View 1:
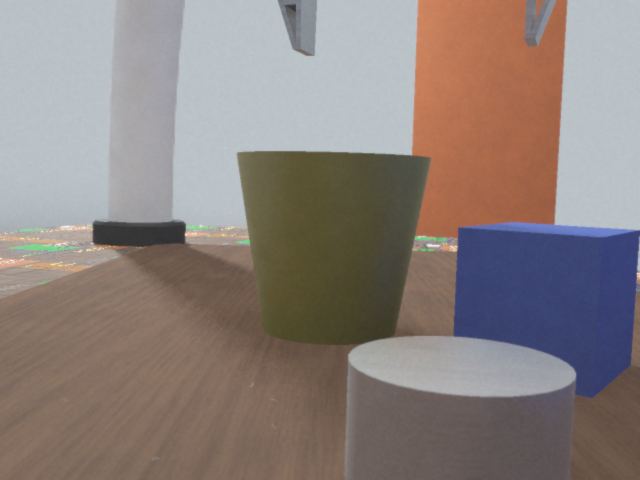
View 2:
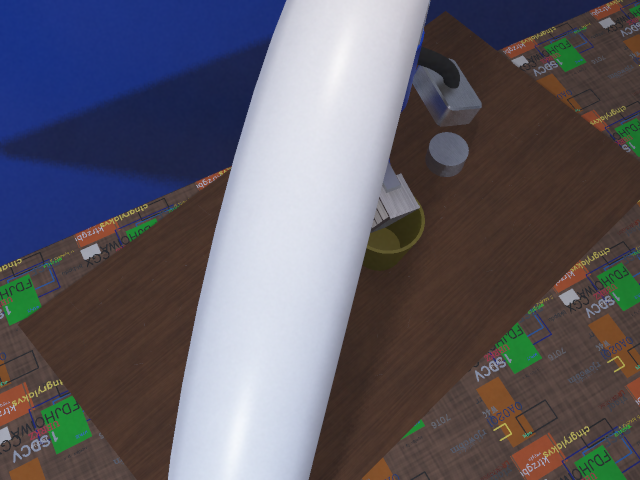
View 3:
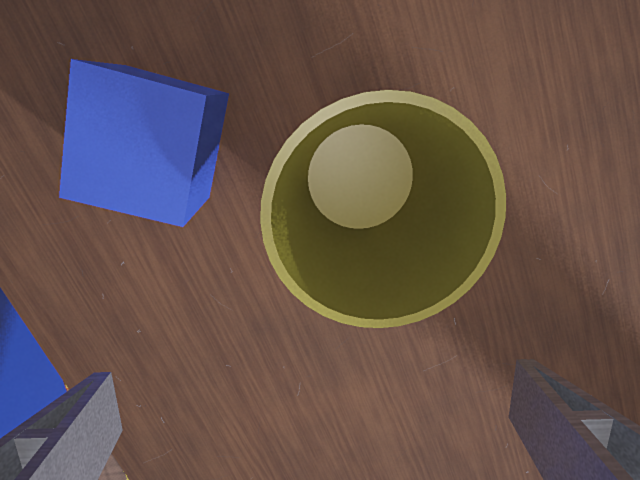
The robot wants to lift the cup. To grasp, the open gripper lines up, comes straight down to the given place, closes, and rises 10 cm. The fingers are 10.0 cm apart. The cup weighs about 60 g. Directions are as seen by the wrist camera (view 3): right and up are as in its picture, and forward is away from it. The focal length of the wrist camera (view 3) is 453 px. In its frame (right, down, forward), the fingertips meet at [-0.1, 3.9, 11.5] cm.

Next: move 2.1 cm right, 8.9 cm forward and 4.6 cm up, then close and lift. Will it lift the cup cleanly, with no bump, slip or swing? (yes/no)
yes
